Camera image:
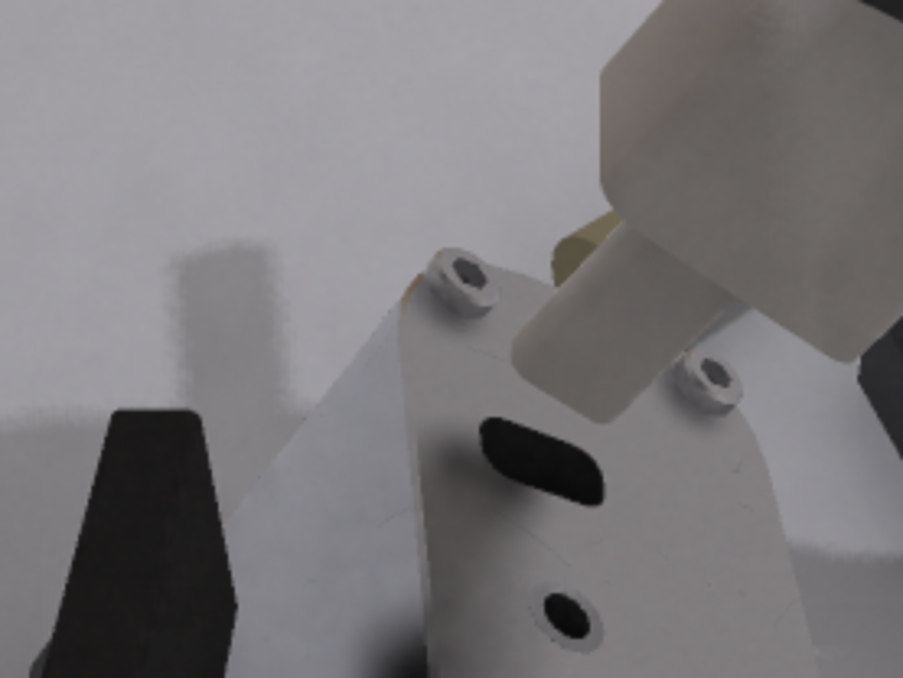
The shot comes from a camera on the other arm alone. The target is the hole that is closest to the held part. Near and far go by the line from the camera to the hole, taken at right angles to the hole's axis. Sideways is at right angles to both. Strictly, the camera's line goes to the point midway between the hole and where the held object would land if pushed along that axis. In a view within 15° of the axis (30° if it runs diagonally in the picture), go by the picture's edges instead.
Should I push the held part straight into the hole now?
No. Swing the held part's back end 3° to the left and 3° toward the viewer, pivoting on its tip. Roll it 11° anticlockwise, as seen from its back end. Move the held part 2.8 mm to the right and 1.7 mm toward the viewer. Then guide it straight in.
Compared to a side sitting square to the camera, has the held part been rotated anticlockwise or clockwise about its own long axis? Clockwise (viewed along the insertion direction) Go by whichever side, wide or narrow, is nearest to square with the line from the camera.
Anticlockwise
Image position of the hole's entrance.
(543, 461)
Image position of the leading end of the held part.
(561, 382)
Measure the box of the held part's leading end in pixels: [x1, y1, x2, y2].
[510, 340, 610, 424]
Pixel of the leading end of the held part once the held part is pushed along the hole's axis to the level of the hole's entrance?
(523, 426)
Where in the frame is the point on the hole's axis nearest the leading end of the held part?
(581, 418)
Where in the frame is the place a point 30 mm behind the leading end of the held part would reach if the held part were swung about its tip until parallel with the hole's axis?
(819, 82)
